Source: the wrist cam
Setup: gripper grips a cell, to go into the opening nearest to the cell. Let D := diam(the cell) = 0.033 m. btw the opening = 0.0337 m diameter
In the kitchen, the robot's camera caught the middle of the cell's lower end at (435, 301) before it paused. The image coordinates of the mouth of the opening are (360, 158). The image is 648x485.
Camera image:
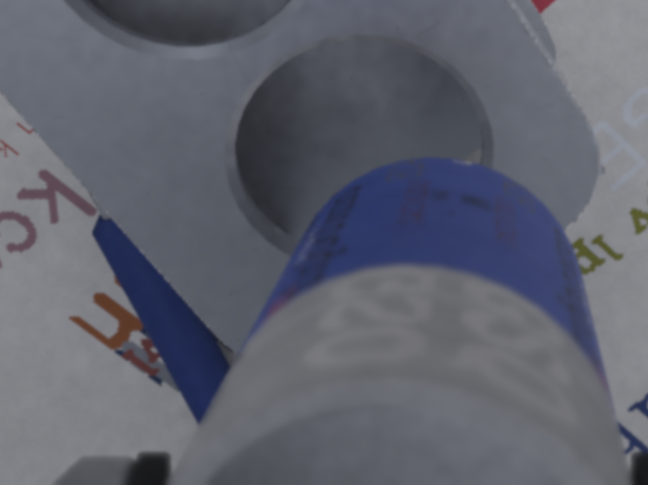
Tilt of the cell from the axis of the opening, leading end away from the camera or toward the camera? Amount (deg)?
16 degrees away

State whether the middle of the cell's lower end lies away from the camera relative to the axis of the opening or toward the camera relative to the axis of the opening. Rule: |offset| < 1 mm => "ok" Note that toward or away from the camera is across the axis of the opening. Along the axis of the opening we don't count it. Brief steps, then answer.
Leading end at (435, 301), opening at (360, 158)
Gap along the axis ≈ 30.9 mm
Pushed straight in, it lands at (416, 166)
Its miss has a component of 14.0 px away from the camera
Scale that way ≈ 6.53 px/mm
Offset = 14.0 / 6.53 = 2.1 mm
=> away

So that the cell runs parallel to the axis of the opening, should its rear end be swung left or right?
right

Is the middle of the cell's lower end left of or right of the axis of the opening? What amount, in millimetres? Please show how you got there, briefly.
Leading end at (435, 301), opening at (360, 158)
Gap along the axis ≈ 30.9 mm
Pushed straight in, it lands at (416, 166)
Its miss has a component of 55.3 px right
Scale that way ≈ 7.41 px/mm
Offset = 55.3 / 7.41 = 7.5 mm
=> 7.5 mm right
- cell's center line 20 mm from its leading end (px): (425, 372)
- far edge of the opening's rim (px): (371, 263)
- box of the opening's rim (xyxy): [234, 43, 483, 264]
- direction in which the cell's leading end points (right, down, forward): [0.07, -0.11, 0.99]
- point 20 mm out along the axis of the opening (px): (364, 238)
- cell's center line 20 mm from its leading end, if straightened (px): (452, 424)
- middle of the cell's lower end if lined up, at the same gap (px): (366, 292)
